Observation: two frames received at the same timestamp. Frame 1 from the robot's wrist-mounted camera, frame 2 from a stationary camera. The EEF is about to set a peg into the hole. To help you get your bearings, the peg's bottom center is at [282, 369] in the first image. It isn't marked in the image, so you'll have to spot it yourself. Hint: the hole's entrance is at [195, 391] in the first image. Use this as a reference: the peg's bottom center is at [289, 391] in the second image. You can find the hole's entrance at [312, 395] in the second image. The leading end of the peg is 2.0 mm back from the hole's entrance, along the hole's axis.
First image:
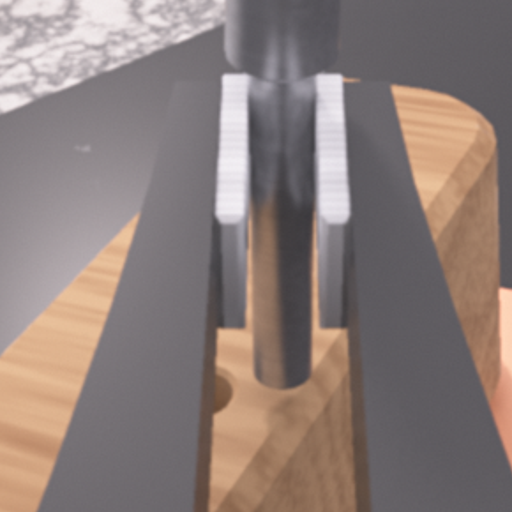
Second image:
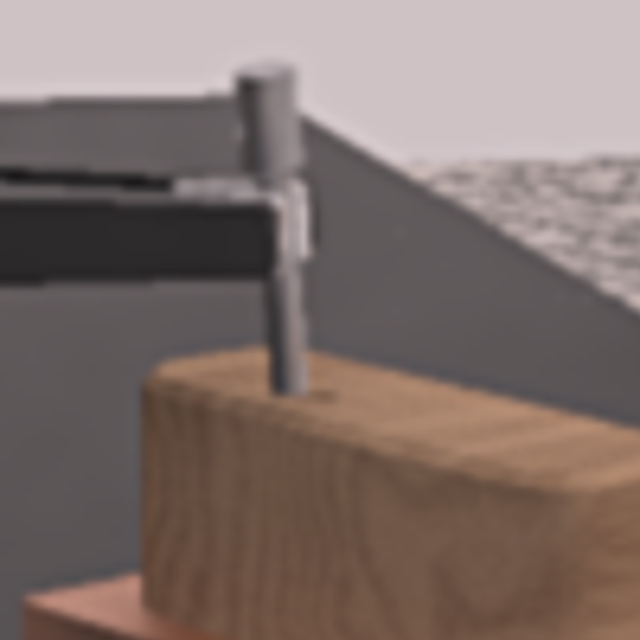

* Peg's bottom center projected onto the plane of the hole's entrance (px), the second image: [288, 405]
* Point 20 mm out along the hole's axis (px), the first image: [165, 198]
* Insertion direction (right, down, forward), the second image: [-0.02, 0.99, 0.15]

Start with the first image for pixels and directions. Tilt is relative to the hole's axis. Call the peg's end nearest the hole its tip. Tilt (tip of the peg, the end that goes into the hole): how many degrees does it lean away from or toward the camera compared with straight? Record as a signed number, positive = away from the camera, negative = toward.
4°
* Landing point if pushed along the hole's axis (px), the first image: [284, 387]
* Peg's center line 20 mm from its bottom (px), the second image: [278, 250]

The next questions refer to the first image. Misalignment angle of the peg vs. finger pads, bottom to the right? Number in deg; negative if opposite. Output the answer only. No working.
0
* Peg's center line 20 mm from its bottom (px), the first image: [282, 179]

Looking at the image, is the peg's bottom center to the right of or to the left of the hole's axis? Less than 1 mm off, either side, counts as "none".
Right

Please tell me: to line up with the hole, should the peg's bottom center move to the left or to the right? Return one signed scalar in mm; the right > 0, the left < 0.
-8
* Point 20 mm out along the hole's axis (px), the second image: [315, 253]

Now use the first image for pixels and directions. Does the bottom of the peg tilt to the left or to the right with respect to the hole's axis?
Left

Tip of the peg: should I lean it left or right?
Right.

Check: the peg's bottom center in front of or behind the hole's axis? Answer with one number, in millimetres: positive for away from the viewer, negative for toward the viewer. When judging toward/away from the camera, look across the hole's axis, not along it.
-1
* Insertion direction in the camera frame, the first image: [0.09, 0.85, 0.52]
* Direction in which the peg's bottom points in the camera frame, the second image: [0.07, 0.97, 0.22]

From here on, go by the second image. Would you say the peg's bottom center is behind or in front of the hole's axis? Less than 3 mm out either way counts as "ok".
In front

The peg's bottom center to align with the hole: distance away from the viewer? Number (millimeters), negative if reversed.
7
